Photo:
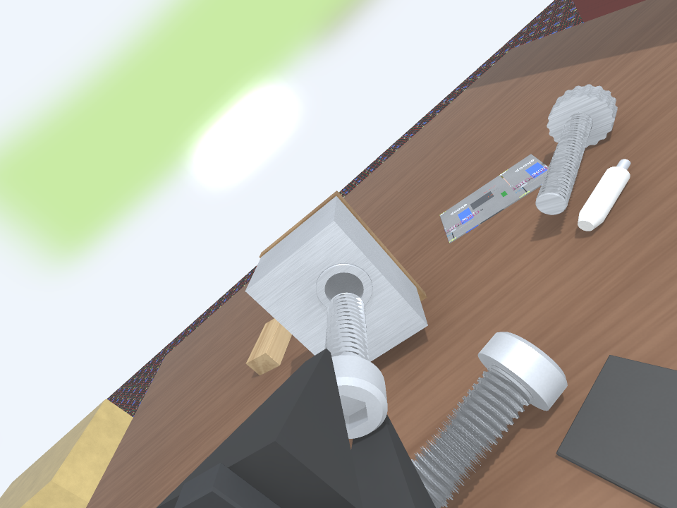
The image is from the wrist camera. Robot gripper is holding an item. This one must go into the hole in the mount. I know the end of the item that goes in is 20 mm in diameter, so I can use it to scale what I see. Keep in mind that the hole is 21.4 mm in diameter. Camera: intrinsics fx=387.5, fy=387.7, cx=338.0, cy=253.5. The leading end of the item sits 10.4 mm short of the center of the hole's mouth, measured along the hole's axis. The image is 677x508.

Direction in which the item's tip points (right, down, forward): [0.02, -0.43, 0.90]
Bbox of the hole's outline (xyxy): [324, 272, 363, 306]
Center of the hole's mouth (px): [344, 289]
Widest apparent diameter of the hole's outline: 39 px
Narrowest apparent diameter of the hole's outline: 34 px
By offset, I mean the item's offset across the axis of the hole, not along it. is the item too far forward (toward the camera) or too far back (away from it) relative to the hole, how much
too far back, 5 mm
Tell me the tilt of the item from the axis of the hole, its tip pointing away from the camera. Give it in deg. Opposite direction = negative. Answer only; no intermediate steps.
0.0
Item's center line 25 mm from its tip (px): [346, 337]
